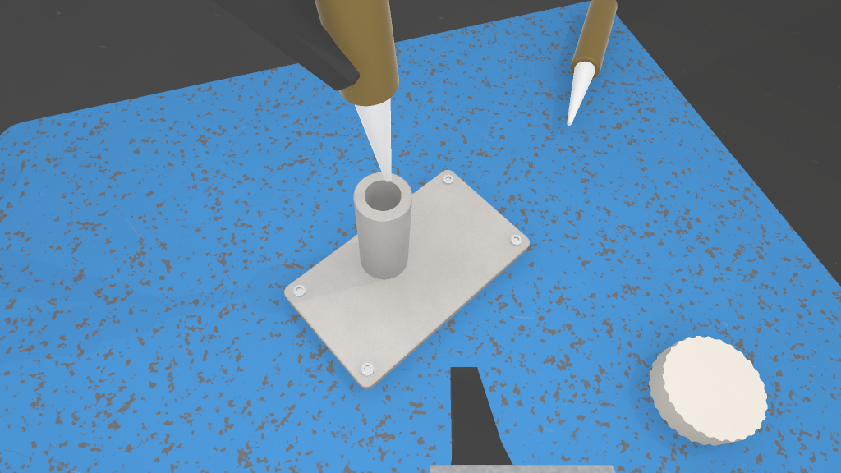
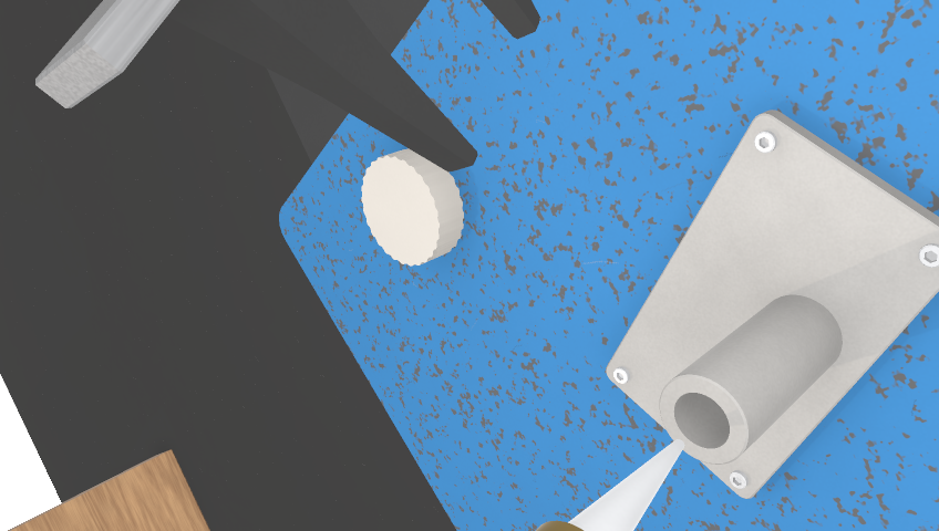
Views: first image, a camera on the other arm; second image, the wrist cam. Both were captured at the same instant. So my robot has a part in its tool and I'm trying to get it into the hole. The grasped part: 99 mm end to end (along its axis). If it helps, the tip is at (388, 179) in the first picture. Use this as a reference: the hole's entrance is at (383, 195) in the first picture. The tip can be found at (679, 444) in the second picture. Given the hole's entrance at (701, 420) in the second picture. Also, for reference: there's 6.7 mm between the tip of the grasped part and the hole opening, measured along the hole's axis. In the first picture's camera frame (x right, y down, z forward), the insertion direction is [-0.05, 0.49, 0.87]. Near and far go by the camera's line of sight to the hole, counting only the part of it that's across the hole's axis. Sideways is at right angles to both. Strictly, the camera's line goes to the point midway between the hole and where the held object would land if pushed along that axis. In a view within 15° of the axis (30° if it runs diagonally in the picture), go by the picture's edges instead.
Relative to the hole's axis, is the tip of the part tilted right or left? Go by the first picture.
Right

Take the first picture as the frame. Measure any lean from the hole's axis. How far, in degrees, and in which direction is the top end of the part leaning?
7° to the left

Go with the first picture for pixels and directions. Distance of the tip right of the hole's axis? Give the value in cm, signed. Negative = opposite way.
0.18

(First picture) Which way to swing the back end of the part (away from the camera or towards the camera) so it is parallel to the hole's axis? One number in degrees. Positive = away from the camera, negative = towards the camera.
-1

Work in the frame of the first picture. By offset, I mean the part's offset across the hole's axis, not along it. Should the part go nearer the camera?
Yes

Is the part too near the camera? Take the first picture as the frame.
No

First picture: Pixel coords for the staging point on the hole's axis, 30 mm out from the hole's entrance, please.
(381, 137)

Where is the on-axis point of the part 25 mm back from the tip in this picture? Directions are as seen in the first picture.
(377, 128)

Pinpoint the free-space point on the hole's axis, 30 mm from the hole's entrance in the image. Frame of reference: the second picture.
(617, 493)

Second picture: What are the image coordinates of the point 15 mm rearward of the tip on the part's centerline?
(646, 481)

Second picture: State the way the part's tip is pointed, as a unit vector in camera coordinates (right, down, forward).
[0.60, -0.31, 0.74]

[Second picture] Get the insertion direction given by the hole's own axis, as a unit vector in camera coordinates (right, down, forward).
[0.68, -0.32, 0.66]

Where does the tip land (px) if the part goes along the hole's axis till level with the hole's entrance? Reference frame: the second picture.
(696, 429)

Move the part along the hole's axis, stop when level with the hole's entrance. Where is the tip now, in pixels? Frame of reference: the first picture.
(388, 190)
